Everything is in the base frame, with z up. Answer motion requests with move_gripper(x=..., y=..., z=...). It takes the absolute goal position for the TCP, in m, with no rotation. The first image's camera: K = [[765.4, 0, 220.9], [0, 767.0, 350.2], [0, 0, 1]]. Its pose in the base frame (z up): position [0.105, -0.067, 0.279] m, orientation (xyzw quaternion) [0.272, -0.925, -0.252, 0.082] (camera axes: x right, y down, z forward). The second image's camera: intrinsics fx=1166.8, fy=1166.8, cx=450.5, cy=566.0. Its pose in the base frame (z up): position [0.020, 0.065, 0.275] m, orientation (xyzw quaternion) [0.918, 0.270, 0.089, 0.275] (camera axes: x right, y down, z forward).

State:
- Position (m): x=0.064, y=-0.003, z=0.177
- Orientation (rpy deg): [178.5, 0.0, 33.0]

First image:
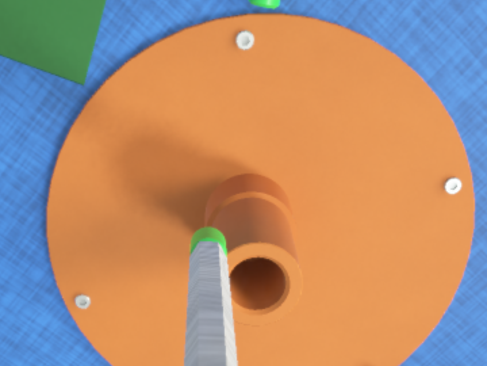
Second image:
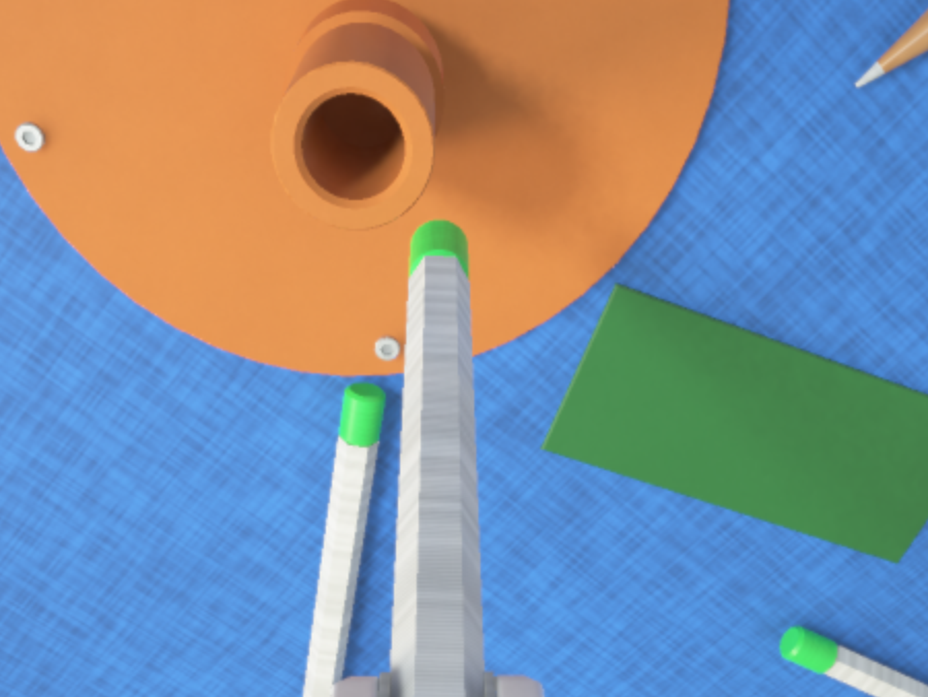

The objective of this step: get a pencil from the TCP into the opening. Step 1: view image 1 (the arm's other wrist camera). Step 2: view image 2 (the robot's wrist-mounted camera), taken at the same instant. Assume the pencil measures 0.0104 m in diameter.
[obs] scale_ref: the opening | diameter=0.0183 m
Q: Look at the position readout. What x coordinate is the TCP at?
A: 0.064 m
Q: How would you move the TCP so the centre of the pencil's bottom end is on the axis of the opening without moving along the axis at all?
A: move_gripper(x=0.043, y=0.002, z=0.177)
